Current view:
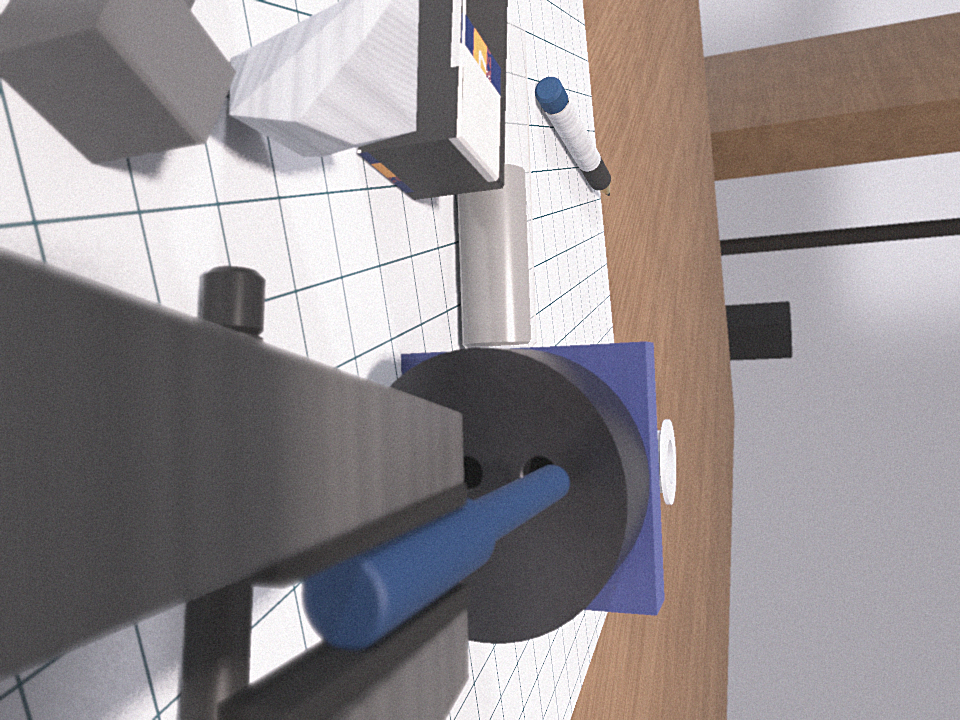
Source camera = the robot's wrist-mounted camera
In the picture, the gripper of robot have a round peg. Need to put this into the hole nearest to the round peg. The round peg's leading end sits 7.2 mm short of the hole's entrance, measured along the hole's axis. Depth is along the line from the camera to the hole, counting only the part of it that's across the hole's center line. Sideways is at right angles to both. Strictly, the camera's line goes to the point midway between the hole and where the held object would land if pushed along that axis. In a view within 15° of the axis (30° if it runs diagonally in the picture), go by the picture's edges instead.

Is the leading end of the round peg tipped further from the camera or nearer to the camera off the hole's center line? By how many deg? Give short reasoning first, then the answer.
If it were straight, the round peg would be seen about 18° from end-on
It's seen about 19° from end-on
Its back end leans 19 - 18 = 1° further from the camera, so its leading end points nearer to the camera
So: 1° nearer

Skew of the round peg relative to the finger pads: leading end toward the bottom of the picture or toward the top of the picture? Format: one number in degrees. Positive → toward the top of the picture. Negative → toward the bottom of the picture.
1

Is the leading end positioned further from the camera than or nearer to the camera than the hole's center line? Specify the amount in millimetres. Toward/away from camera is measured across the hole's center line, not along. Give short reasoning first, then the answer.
Leading end at (553, 482), hole at (538, 474)
Gap along the axis ≈ 7.2 mm
Pushed straight in, it lands at (565, 475)
Its miss has a component of 23.0 px nearer to the camera
Scale that way ≈ 5.87 px/mm
Offset = 23.0 / 5.87 = 3.9 mm
So: 3.9 mm nearer

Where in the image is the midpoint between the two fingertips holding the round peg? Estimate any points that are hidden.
(443, 542)

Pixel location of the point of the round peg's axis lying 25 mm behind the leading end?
(496, 514)

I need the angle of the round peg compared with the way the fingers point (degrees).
1

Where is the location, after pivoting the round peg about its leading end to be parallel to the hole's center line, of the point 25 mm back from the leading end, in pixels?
(497, 511)
